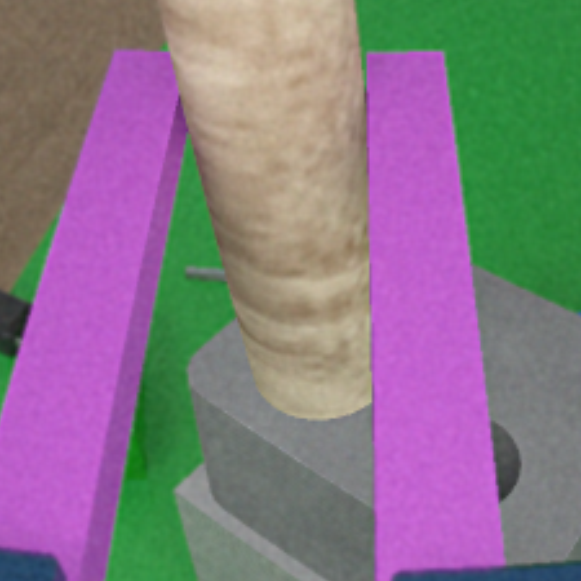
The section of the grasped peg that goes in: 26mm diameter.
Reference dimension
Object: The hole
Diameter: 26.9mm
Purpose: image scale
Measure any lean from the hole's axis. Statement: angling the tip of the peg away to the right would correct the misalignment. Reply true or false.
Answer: false

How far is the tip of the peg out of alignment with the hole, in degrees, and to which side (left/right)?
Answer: 6 degrees, right

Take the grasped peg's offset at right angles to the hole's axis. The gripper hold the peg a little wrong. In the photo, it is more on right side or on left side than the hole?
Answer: Left side

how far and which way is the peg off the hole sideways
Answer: 27.0 mm left

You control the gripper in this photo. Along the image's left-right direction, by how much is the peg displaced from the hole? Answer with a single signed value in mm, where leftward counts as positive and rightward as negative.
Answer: +27.0 mm

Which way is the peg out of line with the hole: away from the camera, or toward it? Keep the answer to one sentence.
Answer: It is out of line toward the camera.

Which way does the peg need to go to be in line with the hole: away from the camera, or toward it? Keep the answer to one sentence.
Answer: It needs to go away from the camera.

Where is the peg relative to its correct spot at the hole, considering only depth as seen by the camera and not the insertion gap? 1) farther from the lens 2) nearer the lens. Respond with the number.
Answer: 2
